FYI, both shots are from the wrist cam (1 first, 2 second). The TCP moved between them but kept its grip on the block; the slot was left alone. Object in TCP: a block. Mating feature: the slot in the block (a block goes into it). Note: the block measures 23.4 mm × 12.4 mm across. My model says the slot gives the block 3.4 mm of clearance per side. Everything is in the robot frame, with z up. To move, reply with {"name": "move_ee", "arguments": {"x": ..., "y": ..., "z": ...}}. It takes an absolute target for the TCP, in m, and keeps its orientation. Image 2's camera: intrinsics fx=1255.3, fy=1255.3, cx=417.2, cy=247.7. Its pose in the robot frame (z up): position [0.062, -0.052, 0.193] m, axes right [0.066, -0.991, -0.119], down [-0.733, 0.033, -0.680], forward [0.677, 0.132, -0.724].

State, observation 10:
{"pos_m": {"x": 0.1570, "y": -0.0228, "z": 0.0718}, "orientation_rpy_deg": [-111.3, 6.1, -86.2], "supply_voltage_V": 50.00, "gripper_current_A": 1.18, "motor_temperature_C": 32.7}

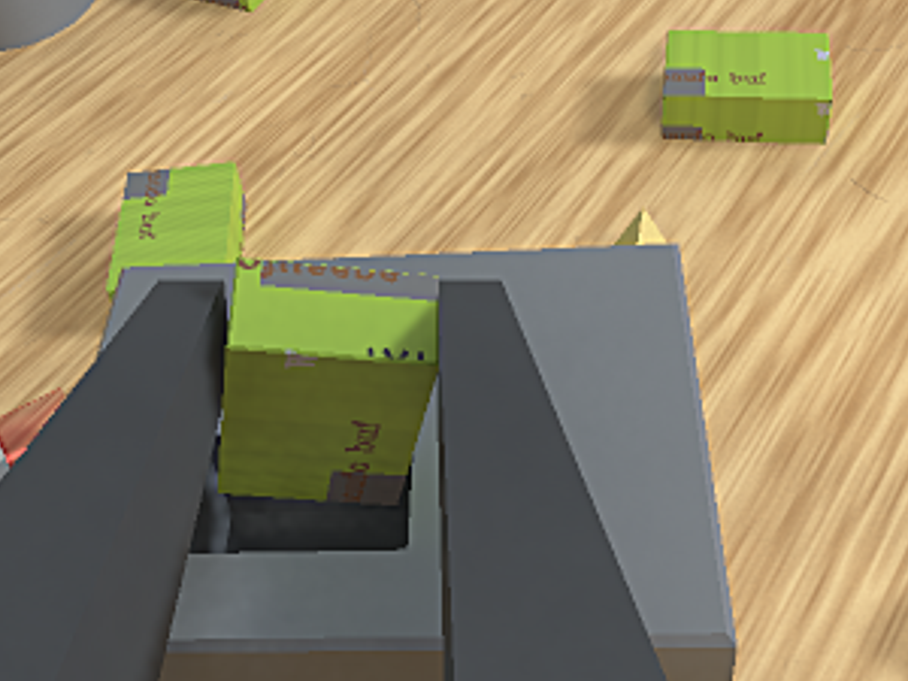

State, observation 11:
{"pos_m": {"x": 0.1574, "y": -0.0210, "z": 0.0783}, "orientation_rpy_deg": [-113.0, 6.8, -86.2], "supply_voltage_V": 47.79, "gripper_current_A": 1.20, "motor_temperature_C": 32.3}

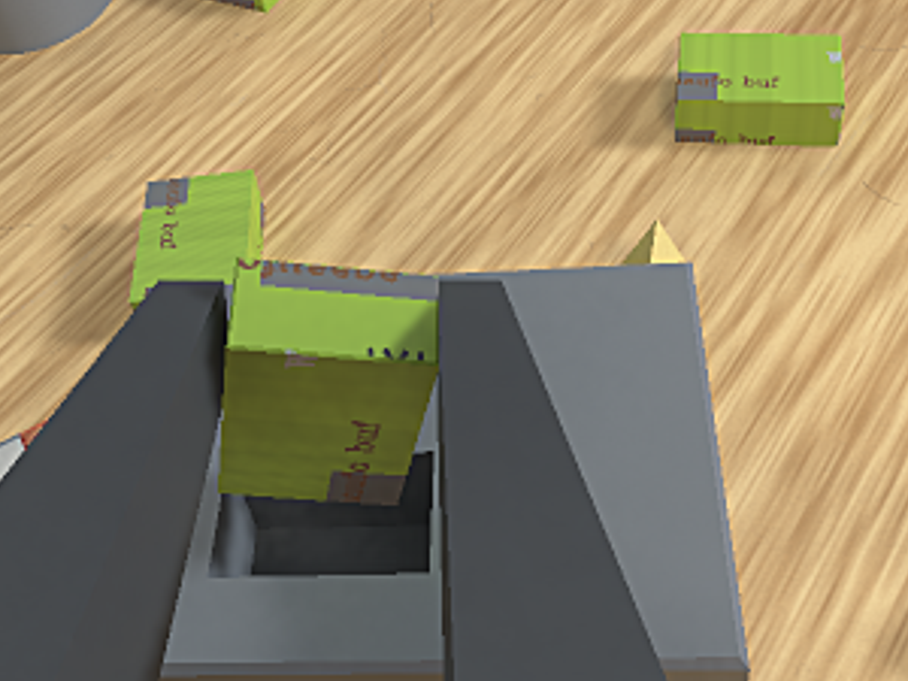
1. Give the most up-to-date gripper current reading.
1.20 A
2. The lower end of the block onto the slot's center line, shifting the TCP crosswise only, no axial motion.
{"name": "move_ee", "arguments": {"x": 0.1554, "y": -0.0212, "z": 0.0783}}
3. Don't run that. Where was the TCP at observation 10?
{"x": 0.1570, "y": -0.0228, "z": 0.0718}
